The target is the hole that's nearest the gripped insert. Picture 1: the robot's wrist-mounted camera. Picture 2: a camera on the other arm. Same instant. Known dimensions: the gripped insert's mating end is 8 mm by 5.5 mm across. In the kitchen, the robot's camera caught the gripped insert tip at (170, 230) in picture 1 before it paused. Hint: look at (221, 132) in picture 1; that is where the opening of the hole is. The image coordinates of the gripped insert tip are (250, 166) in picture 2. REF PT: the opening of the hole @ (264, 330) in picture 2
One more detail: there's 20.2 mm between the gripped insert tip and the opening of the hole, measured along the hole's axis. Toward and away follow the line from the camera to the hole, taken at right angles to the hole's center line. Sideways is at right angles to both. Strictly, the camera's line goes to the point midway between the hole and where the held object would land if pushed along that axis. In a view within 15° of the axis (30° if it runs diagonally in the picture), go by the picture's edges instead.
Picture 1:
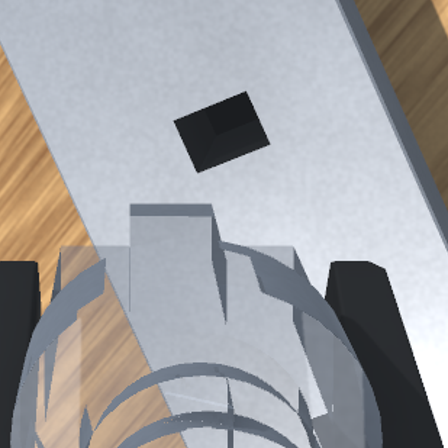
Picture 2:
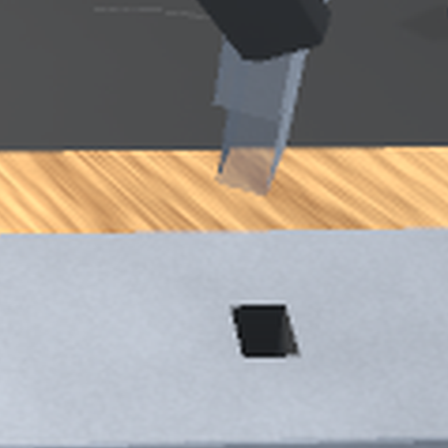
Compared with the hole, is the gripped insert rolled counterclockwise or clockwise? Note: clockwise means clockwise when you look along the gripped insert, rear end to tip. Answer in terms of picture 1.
clockwise

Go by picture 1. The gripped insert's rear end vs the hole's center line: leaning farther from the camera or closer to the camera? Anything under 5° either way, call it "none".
closer

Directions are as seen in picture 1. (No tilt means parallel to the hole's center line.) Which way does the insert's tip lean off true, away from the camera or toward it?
Away

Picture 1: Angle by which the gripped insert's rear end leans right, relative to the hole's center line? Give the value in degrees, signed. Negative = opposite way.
8

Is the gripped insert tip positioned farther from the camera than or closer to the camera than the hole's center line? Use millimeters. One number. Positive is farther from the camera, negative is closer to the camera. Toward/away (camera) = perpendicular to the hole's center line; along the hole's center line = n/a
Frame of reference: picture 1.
5.3

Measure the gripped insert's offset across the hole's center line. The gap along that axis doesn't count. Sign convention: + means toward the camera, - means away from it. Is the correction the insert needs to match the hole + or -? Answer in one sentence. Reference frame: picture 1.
The correction is +.

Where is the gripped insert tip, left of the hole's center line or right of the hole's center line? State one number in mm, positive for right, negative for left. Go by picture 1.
-0.2

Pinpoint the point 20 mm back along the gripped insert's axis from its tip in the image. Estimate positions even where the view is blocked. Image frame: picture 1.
(178, 295)

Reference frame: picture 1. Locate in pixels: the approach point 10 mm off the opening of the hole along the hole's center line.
(209, 156)

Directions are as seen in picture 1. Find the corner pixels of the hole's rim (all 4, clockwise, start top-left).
(173, 120), (246, 90), (270, 144), (197, 173)

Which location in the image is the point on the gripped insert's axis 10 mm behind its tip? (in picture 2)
(263, 99)

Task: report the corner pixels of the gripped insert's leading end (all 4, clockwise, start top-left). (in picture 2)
(236, 135), (284, 149), (265, 198), (216, 183)

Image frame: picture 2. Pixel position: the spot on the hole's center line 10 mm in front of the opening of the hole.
(275, 262)

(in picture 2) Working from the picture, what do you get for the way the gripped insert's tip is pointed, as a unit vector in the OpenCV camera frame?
[0.00, 0.64, 0.77]

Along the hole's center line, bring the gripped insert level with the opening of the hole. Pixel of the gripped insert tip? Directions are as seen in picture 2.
(230, 307)

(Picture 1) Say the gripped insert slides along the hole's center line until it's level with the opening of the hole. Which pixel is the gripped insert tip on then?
(199, 172)
